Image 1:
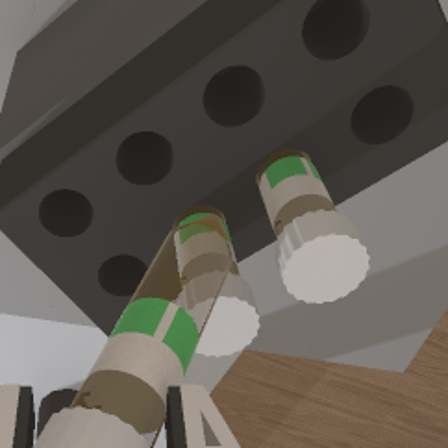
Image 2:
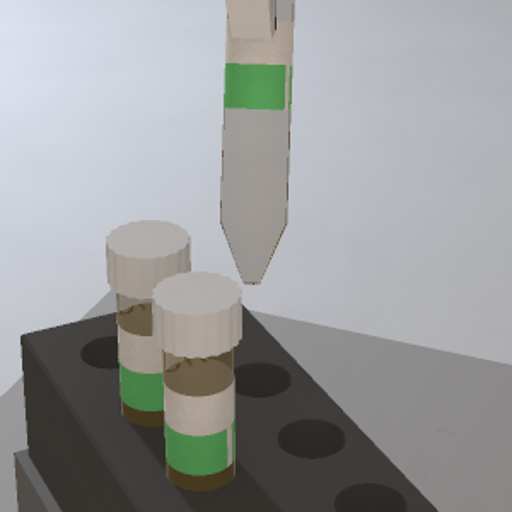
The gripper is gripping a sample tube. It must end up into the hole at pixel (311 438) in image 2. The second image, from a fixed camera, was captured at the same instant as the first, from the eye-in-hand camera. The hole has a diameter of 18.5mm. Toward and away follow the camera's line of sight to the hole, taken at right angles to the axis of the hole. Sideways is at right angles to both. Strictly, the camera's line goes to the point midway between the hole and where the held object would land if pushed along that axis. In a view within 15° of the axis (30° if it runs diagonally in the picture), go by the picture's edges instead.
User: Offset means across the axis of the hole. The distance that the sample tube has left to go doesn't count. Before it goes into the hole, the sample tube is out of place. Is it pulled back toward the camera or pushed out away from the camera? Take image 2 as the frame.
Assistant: Pushed out
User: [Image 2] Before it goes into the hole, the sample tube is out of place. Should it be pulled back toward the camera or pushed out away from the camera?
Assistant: Pulled back
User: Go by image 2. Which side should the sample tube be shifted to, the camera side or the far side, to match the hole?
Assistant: The camera side, 12.5 mm.
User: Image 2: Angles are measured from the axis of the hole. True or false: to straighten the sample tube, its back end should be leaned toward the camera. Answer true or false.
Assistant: true
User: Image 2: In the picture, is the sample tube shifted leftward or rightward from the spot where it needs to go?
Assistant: It's shifted leftward.
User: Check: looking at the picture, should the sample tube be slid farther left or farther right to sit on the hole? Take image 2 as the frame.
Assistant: Farther right
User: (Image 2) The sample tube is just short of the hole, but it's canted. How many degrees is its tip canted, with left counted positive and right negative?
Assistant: +2°
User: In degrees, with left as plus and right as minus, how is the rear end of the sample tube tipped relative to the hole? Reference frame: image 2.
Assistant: -2°
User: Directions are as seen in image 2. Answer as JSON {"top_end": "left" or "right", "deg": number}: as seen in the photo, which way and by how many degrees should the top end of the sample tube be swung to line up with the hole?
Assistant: {"top_end": "left", "deg": 2}
